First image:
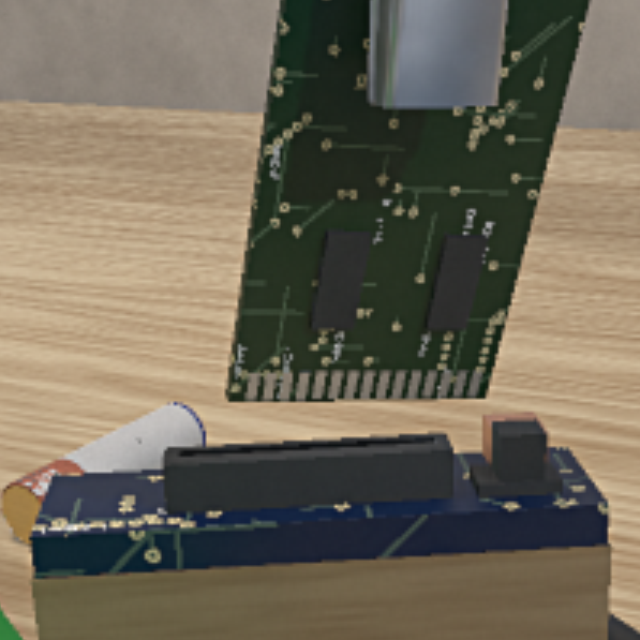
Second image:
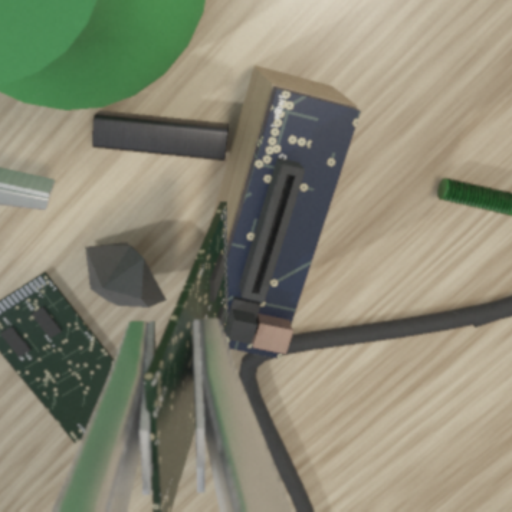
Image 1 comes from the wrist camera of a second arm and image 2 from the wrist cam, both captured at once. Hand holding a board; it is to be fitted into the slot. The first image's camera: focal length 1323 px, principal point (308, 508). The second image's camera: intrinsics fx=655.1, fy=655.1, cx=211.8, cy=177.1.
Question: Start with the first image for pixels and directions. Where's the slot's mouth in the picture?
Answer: (306, 446)

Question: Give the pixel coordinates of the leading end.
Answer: (359, 398)

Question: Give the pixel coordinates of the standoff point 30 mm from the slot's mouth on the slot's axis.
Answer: (296, 212)

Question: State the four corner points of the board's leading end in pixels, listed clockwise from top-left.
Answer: (224, 396), (480, 393), (485, 399), (228, 403)

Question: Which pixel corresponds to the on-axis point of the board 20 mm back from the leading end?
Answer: (391, 240)

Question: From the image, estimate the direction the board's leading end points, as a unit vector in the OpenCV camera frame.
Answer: [-0.16, 0.82, 0.54]

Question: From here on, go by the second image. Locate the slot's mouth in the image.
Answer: (272, 235)

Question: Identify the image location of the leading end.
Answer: (224, 262)

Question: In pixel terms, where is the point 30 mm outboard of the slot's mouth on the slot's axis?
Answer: (294, 287)

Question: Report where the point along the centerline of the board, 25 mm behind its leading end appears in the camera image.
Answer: (202, 324)

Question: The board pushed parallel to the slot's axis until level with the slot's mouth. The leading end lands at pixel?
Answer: (221, 246)

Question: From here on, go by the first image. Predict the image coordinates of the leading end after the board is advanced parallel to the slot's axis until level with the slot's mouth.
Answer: (361, 476)

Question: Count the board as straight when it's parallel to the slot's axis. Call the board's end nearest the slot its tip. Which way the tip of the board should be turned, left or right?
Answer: It should be turned to the right.

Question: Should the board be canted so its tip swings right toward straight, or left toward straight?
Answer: Right

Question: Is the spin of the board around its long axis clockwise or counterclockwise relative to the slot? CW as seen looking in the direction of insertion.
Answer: Counterclockwise

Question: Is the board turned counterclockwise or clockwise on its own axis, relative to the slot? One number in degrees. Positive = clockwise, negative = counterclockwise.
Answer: -15.1

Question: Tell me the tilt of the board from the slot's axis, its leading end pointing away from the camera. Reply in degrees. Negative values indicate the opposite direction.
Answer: 11.8

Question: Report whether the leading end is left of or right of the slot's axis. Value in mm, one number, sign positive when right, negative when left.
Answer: 6.7

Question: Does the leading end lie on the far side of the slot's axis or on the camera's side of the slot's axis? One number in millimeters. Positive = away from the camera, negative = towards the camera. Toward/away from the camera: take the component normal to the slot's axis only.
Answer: -11.6
